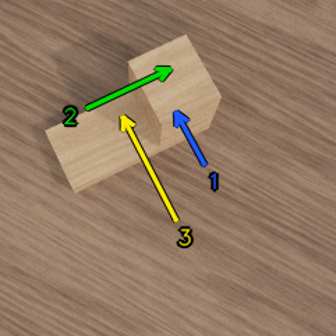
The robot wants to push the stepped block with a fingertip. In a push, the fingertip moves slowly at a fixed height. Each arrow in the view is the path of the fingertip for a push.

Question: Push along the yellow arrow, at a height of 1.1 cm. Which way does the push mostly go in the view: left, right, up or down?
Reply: up

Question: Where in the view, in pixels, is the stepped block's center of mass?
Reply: (152, 109)

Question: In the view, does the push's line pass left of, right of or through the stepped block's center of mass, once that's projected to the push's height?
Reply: Left of it

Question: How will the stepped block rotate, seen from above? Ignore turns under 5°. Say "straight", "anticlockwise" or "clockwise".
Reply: clockwise
